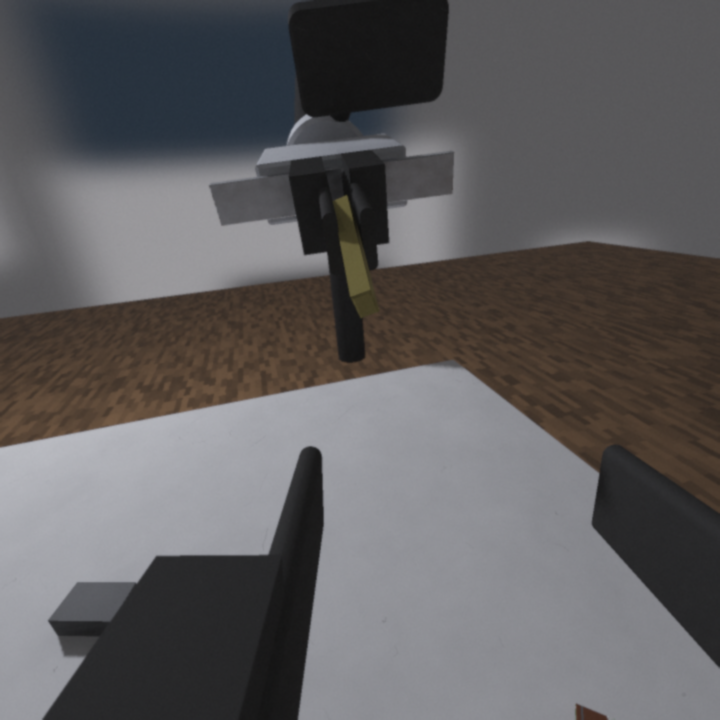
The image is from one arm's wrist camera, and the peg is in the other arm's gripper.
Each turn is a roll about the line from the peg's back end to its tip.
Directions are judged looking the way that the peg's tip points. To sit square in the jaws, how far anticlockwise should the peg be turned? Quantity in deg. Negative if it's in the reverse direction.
15.3
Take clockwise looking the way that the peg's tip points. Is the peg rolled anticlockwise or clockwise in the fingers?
Clockwise
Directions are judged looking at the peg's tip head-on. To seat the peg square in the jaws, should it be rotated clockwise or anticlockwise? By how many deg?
15.3° clockwise
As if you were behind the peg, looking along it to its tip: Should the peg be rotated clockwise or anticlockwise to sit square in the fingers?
Anticlockwise
